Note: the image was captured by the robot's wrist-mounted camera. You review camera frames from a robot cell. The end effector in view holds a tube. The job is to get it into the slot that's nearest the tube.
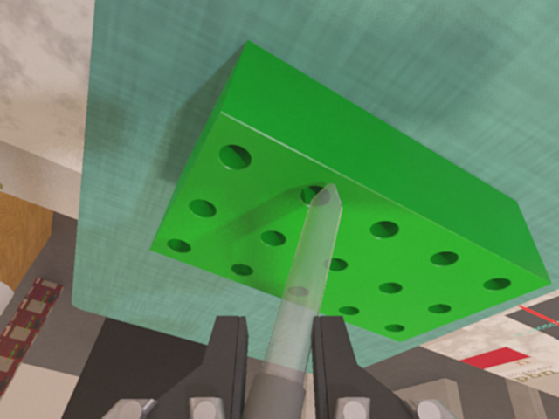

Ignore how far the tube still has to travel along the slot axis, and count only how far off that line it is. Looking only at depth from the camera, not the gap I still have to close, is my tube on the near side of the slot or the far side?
It's on the near side.
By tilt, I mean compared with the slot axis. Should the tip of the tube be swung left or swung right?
It should be swung left.
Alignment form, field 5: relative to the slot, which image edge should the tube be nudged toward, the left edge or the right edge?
Left edge
